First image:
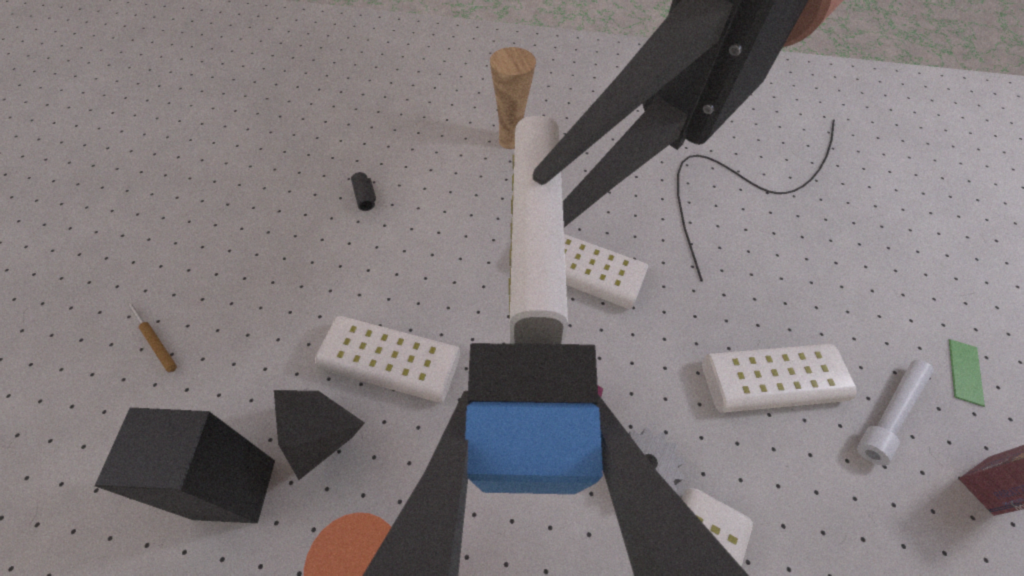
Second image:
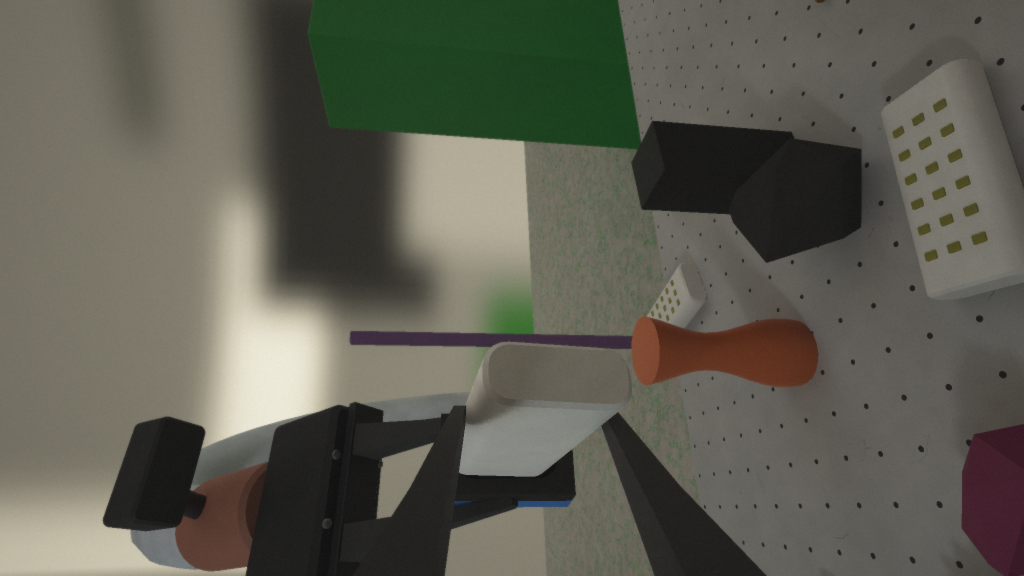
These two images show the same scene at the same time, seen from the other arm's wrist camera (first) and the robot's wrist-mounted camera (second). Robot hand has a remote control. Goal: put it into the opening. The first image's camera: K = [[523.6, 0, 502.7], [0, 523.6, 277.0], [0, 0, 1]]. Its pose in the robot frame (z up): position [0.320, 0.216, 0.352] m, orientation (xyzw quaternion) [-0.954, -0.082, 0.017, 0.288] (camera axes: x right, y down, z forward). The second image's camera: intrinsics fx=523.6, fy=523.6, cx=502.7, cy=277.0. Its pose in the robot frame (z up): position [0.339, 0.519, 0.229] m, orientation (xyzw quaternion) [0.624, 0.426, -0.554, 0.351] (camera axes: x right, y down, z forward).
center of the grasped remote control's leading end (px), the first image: (537, 347)
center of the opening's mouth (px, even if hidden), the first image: (530, 371)
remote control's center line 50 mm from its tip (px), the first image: (536, 231)
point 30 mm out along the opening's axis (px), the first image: (530, 286)
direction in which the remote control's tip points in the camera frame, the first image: [-0.03, 0.81, -0.59]
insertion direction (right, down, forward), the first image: [-0.02, 0.90, -0.43]
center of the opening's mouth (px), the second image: (505, 452)
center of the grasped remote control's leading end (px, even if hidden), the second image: (499, 453)
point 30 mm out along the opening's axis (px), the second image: (505, 433)
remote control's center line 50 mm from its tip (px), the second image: (524, 420)
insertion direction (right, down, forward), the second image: [0.01, 0.52, 0.85]
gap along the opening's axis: 6.9 mm
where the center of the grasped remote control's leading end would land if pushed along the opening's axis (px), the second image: (499, 457)
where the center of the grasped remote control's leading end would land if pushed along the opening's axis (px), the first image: (537, 368)

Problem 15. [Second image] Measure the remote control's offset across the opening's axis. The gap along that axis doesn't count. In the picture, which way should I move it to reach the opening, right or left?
right

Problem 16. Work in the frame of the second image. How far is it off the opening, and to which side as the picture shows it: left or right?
2.8 mm to the left

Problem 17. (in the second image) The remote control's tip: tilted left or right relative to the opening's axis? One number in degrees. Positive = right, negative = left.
-11

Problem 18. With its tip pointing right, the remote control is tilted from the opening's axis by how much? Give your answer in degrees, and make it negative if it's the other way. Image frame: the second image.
-11

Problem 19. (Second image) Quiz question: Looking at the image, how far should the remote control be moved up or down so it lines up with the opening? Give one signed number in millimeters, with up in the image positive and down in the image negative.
+2.2 mm

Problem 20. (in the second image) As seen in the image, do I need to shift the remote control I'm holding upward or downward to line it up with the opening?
upward

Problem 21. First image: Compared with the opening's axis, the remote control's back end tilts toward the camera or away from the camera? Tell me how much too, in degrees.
away, 11°

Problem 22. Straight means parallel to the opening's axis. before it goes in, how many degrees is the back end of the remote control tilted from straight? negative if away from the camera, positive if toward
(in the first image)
-11°
